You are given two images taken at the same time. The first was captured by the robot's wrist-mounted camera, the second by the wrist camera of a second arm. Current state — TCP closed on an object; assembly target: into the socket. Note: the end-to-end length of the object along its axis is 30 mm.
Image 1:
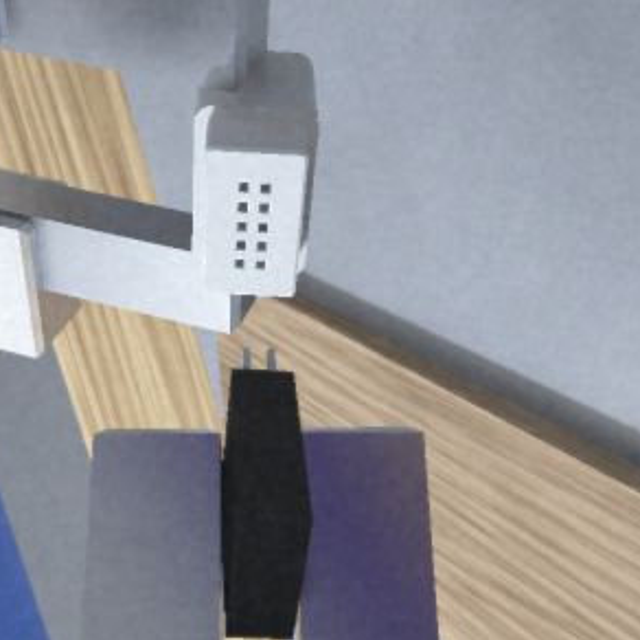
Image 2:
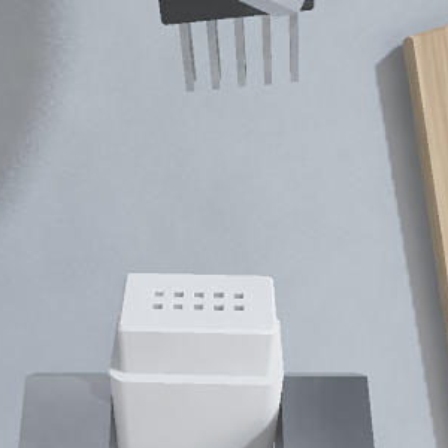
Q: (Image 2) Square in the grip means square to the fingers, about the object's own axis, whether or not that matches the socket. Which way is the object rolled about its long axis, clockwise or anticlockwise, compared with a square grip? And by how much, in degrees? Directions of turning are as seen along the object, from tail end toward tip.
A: 6° clockwise
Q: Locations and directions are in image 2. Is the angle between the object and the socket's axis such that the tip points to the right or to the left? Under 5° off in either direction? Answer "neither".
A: Right
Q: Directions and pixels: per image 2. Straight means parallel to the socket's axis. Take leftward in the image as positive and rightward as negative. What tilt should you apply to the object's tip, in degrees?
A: 7°
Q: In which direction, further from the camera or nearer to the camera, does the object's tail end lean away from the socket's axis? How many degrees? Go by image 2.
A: 2° further
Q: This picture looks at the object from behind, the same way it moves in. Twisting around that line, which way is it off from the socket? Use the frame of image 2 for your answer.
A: Clockwise.
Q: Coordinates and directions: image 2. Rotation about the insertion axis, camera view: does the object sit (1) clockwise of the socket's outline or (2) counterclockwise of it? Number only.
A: 1
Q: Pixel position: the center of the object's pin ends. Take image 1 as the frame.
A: (253, 393)
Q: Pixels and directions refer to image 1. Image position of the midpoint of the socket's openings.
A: (252, 227)
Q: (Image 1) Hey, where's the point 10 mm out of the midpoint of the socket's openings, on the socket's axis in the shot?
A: (252, 273)
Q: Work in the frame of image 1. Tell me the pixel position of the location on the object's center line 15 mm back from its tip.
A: (259, 478)
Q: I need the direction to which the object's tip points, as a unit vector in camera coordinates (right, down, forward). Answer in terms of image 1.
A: [-0.05, -0.64, 0.77]
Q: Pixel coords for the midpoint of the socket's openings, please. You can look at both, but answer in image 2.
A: (197, 300)
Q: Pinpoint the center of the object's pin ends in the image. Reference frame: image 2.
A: (242, 80)
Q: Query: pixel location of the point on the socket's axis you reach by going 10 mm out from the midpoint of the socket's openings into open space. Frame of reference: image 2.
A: (198, 229)
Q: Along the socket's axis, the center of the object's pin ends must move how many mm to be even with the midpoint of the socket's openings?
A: 26.4 mm
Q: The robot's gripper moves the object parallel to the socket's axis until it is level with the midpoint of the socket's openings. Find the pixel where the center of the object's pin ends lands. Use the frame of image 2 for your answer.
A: (230, 299)
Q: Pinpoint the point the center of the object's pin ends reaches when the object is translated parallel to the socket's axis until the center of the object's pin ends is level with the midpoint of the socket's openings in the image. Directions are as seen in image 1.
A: (253, 257)
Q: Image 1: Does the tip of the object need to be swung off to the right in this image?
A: Yes.
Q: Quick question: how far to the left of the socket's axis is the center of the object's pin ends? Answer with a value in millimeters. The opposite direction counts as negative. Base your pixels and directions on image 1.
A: -0.1
